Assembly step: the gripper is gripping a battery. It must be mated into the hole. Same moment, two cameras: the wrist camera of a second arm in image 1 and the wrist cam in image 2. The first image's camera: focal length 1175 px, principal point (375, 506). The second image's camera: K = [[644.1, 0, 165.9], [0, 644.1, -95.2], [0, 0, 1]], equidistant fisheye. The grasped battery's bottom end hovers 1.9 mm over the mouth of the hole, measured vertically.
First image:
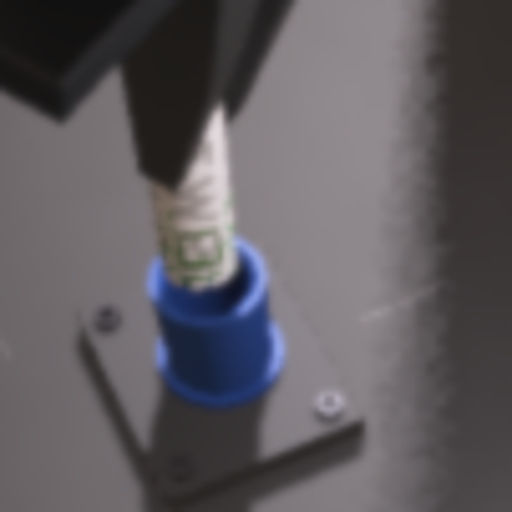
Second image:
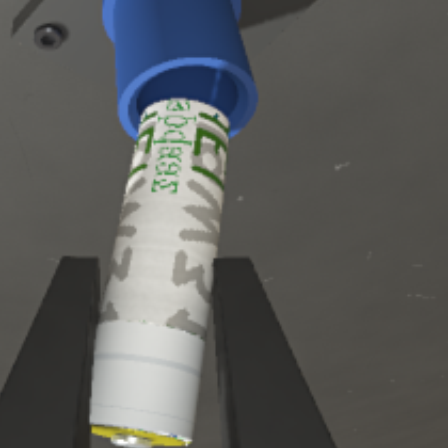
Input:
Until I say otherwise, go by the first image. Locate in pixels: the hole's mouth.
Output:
(206, 278)
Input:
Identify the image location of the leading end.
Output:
(199, 266)
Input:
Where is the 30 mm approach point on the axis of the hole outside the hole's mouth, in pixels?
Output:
(186, 168)
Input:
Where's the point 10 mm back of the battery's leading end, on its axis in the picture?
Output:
(194, 222)
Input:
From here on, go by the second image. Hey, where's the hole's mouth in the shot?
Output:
(188, 108)
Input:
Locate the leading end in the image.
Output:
(185, 124)
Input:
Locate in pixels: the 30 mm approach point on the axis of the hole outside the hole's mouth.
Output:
(217, 270)
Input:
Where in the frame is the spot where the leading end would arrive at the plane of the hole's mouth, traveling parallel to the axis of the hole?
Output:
(184, 115)
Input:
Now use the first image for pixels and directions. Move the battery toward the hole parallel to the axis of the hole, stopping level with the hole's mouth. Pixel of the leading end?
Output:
(200, 272)
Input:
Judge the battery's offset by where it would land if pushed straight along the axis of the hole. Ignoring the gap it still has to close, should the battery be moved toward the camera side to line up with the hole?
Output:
Yes
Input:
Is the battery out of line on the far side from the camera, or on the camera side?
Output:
On the far side from the camera, 1.6 mm.
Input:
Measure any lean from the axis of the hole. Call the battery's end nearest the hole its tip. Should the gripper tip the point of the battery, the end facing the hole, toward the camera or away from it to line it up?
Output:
Away from it
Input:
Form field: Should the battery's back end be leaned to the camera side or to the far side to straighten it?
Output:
The back end should be leaned 15° to the camera side.
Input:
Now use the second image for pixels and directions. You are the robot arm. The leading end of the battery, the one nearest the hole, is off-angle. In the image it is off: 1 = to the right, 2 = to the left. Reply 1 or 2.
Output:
1
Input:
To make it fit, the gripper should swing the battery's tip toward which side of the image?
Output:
Left
